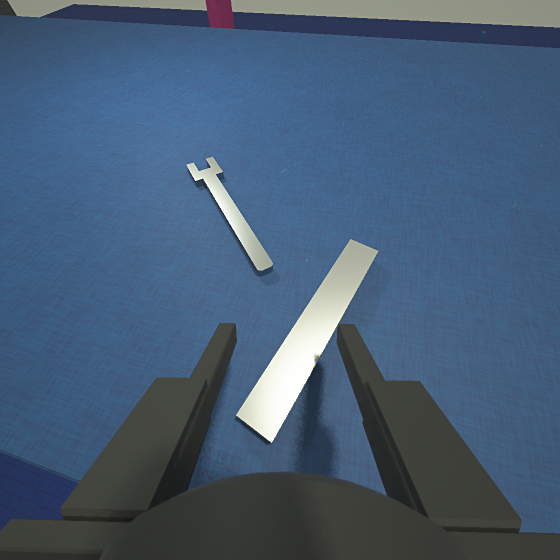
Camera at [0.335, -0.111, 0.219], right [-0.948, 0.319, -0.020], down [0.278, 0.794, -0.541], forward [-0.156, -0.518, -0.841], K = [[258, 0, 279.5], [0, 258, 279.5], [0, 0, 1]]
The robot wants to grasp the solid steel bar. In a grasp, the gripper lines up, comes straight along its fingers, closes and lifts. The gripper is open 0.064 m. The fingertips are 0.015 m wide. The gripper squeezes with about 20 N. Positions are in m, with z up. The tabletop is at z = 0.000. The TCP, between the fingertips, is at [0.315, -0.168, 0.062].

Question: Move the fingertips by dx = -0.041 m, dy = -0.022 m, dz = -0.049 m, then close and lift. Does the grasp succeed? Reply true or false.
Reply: false
